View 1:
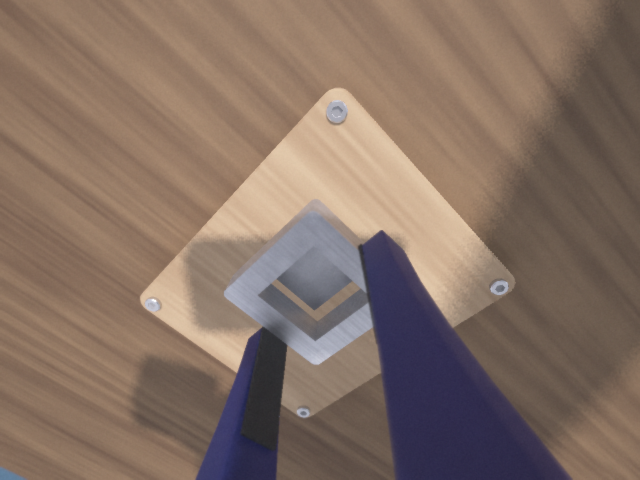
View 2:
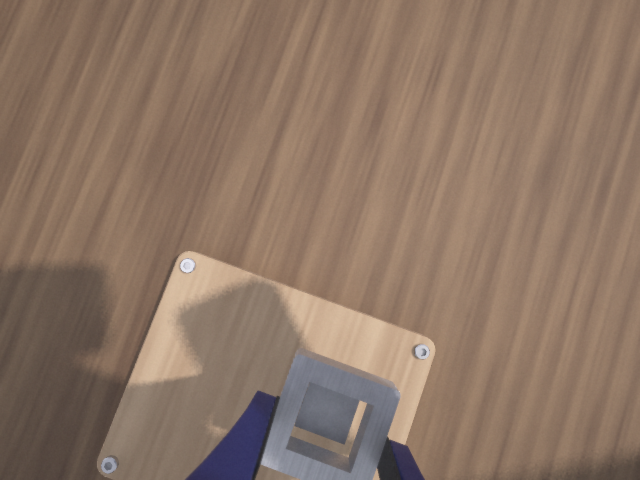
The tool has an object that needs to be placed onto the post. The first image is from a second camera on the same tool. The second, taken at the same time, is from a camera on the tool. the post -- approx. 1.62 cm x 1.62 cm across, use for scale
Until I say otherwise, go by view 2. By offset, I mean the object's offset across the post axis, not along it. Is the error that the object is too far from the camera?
Yes
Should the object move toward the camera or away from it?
toward
